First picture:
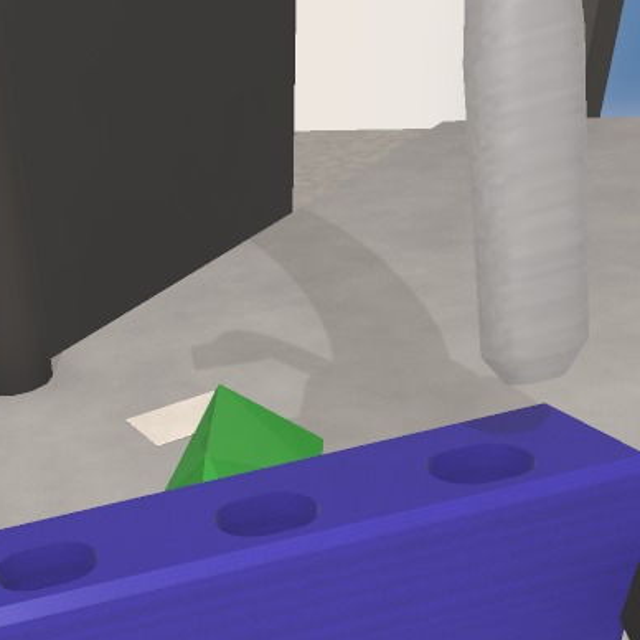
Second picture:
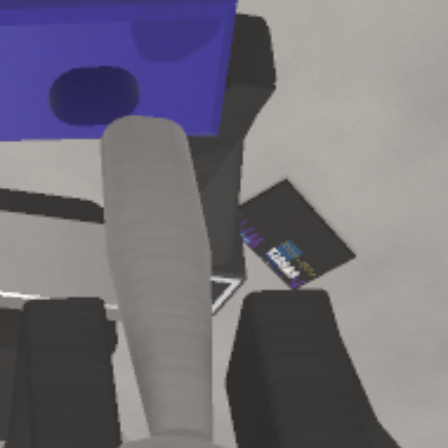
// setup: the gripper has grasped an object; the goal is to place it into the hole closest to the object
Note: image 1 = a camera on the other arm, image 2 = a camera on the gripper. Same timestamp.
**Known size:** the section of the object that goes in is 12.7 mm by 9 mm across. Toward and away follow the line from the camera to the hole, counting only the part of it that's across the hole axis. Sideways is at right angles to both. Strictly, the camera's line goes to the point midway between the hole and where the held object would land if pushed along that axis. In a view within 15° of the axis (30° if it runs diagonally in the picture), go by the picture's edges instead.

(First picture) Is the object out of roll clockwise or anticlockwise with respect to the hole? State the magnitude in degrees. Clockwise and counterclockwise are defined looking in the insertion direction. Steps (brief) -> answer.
Across its leading end, its midline runs from (505, 384) to (563, 369)
Matched to the hole, that would run from (507, 384) to (561, 369)
So it's rolled about 6° clockwise
=> Clockwise, 6 degrees
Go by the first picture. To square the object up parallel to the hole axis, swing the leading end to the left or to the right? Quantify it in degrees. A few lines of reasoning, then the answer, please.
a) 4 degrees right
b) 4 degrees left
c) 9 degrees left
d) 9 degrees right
Leading end at (534, 377)
30 mm back along its center line: (525, 130)
If it were straight, that would be at (572, 125)
The difference has a component of 47.1 px to the left
At about 9.95 px/mm, that's 47.1 / 9.95 = 4.7 mm
Its back end leans asin(4.7 / 30) = 9° that way, so its leading end points to the right
=> c
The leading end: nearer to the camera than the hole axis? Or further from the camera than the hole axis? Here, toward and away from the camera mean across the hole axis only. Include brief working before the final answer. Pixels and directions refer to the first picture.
The first picture: leading end at (534, 377), hole at (479, 463)
The second picture: leading end at (142, 135), hole at (94, 96)
Let g be the gap along the axis, d the offset away from the first picture's camera, and s the offset to the right in the first picture
s ≈ 5.2 mm
In the first picture it looks 11.6 mm out along the axis: 0.89 g + 0.45 d - 0.01 s = 11.6
In the second picture it looks 6.7 mm out along the axis: 0.54 g - 0.6 d + 0.6 s = 6.7
Solving: g = 11.1 mm, d = 4.0 mm
=> Further
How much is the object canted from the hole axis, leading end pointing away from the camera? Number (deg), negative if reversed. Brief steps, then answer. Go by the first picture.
If it were straight, the object would be seen about 68° from end-on
It's seen about 75° from end-on
Its back end leans 75 - 68 = 7° further from the camera, so its leading end points nearer to the camera
=> -7
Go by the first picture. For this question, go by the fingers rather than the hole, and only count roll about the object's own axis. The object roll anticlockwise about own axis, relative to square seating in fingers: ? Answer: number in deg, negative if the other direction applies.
-7
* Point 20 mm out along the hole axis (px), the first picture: (496, 321)
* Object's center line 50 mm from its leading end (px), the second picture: (164, 303)
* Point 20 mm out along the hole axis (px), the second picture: (102, 171)
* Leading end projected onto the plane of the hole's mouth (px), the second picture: (136, 95)
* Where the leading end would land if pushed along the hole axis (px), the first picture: (523, 452)
